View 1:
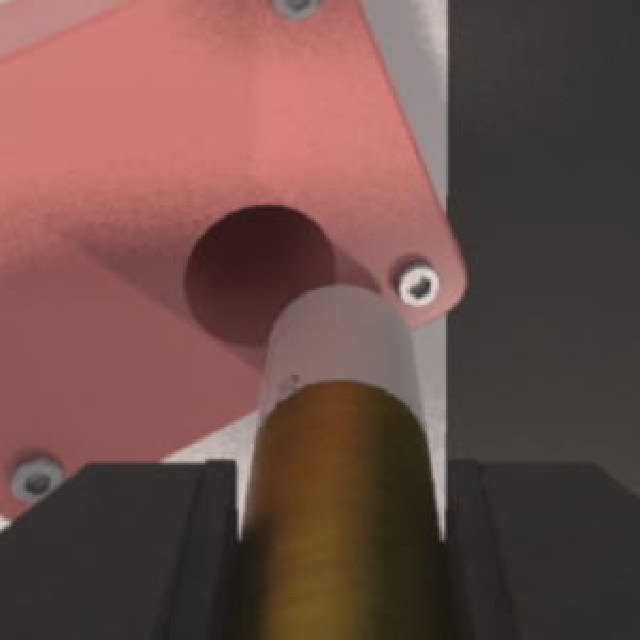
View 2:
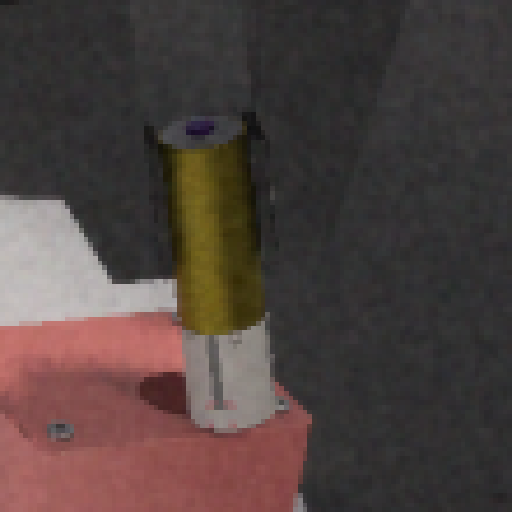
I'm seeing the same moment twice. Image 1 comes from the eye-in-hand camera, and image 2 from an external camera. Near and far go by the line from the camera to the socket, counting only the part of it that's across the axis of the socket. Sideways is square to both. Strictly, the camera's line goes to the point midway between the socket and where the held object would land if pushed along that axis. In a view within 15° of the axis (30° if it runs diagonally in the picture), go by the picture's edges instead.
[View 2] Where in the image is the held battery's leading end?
[233, 411]
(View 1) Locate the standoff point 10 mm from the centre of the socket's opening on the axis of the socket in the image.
[281, 327]
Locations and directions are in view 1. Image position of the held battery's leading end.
[341, 350]
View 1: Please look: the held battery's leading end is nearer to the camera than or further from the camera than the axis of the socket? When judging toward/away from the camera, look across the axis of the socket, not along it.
further
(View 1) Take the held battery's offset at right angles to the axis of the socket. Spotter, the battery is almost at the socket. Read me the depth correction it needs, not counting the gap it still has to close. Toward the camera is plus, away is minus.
+10 mm
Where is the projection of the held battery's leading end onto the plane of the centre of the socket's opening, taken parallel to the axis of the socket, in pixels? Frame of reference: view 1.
[336, 341]
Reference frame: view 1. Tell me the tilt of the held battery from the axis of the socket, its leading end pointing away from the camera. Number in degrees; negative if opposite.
7
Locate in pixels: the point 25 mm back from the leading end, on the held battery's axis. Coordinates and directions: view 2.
[217, 274]
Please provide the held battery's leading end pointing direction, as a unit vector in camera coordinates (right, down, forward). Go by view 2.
[0.13, 0.90, 0.41]
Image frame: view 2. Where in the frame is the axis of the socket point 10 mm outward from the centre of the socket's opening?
[190, 341]
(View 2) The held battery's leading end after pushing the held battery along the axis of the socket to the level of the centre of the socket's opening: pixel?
[231, 421]
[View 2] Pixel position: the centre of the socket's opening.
[181, 394]
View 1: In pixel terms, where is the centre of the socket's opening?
[261, 276]
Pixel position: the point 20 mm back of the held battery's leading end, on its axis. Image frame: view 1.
[341, 479]
